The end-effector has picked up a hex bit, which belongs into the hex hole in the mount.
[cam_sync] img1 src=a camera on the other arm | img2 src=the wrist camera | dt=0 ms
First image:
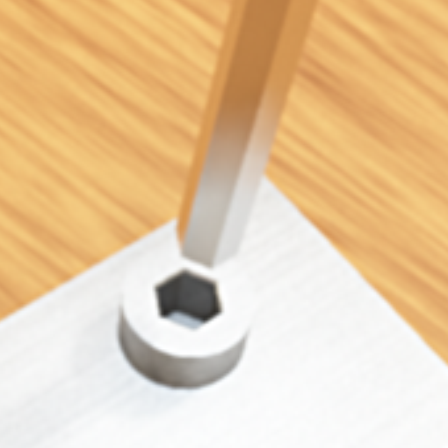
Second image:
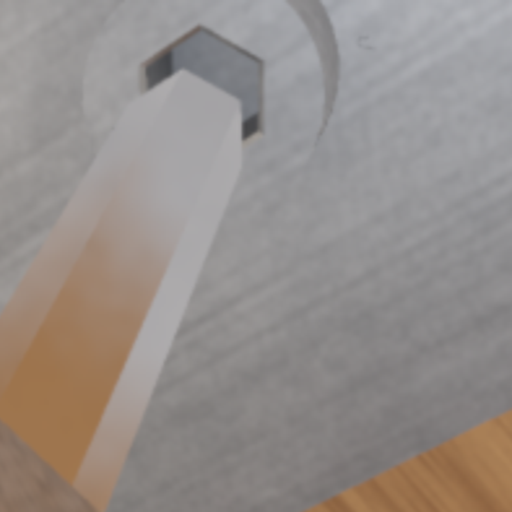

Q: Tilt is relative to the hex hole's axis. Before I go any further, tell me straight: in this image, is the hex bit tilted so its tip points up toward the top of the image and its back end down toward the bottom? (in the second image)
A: Yes

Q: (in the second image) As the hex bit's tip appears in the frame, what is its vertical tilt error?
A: Tip tilted up

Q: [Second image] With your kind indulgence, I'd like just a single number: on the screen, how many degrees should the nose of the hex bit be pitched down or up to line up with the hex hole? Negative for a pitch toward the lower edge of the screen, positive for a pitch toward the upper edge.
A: -2.8°

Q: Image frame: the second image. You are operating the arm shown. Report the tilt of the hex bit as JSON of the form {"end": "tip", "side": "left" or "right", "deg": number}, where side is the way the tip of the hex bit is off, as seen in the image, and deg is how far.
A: {"end": "tip", "side": "left", "deg": 2.1}

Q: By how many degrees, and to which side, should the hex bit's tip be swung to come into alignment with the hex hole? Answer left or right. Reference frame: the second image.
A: 2.1 degrees, right

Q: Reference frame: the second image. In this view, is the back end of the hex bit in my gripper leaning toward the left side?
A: No

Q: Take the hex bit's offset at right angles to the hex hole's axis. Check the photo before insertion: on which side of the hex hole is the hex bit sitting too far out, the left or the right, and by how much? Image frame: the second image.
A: The right, 1 mm

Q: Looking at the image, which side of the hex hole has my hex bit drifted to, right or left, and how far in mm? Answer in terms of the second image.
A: Right, 1 mm
